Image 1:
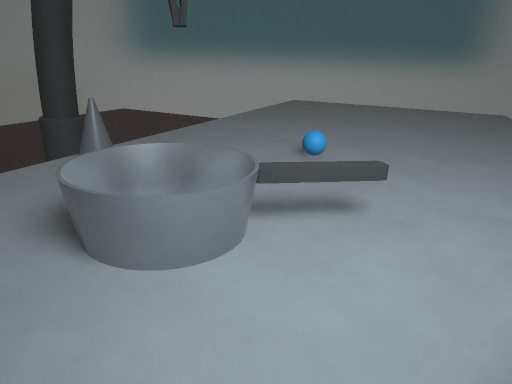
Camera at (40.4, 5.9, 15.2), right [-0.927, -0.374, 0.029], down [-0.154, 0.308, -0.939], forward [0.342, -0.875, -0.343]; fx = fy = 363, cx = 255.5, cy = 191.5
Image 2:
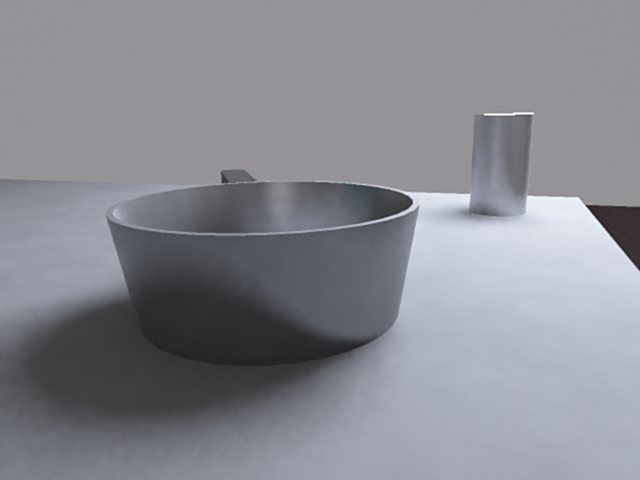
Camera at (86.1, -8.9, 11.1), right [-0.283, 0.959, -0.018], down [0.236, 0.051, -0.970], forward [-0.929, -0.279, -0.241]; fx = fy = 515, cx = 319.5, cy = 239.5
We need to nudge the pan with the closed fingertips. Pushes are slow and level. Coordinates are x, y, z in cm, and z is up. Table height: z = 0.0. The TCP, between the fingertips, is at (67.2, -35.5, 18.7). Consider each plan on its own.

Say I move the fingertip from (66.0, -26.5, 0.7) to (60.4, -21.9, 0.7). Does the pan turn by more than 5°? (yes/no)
no

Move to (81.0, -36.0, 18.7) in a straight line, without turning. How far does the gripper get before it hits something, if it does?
All the way

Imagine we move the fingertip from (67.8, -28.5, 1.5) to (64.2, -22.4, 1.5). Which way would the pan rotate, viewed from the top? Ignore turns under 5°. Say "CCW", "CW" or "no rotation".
CCW

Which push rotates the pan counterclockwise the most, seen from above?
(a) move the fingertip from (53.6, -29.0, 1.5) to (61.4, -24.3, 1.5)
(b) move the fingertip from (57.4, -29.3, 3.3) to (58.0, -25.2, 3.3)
(a)

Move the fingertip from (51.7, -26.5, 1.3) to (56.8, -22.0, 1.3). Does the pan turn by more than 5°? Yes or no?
No

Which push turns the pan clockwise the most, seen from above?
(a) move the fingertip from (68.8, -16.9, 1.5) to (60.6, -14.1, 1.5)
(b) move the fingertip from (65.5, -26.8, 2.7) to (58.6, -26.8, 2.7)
(b)

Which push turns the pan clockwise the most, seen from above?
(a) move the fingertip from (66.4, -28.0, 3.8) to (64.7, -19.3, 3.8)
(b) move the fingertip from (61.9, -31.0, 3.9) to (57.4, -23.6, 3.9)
(b)
